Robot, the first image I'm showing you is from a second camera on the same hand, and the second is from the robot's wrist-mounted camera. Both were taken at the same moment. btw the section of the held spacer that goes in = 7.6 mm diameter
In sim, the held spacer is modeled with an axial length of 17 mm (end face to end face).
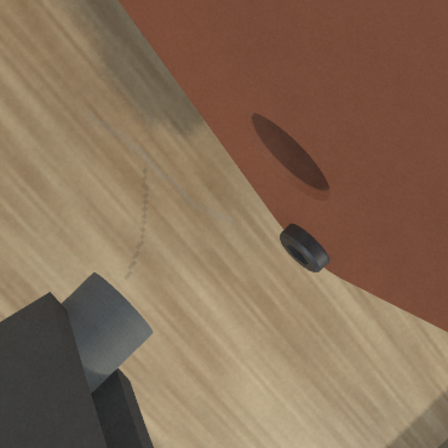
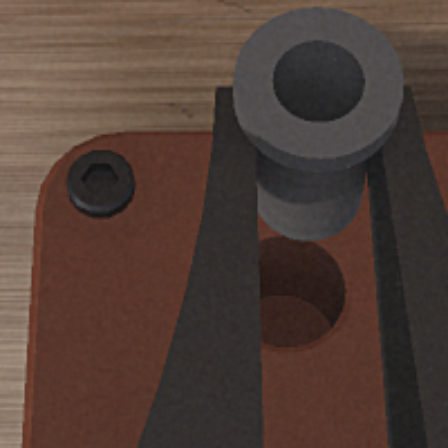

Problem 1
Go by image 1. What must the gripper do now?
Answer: Move the held spacer 0.7 mm down in the image. Then guide it straight in.
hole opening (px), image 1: (285, 156)
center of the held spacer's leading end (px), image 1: (123, 302)
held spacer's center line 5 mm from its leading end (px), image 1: (83, 341)
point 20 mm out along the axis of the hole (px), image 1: (126, 311)
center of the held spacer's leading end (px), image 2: (307, 189)
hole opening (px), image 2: (286, 287)
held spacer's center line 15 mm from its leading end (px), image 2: (317, 92)
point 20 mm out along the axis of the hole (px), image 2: (295, 188)
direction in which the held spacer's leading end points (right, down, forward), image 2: [0.00, 0.44, 0.90]
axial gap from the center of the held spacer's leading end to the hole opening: 19.7 mm
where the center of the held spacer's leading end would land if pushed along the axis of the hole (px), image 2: (297, 287)
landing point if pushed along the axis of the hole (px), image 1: (280, 150)

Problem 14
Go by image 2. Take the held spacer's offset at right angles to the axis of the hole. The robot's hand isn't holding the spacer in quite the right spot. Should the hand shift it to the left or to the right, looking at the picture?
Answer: It should shift it to the left.

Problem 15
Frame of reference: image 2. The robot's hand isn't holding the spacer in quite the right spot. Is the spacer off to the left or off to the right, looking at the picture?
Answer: It's off to the right.
